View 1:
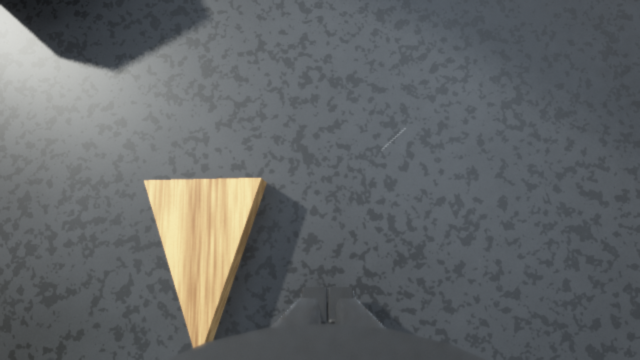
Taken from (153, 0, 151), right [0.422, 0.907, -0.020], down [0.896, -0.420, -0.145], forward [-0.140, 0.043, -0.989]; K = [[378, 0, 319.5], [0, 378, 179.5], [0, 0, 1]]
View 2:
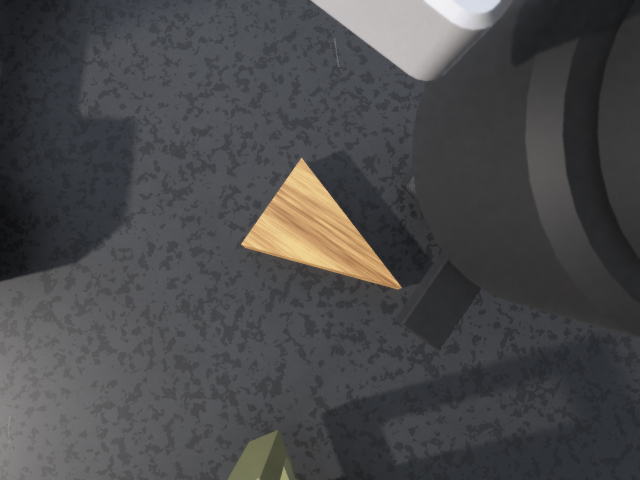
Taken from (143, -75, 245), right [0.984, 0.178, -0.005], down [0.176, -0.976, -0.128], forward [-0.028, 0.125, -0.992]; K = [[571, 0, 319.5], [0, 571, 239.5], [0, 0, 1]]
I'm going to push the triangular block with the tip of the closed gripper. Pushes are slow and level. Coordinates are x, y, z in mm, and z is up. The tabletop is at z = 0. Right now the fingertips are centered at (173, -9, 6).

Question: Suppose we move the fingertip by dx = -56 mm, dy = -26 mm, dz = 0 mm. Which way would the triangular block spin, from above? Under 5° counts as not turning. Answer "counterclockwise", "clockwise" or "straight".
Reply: counterclockwise

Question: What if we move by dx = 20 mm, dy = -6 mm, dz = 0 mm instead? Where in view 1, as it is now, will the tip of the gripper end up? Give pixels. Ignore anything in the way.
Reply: (336, 355)
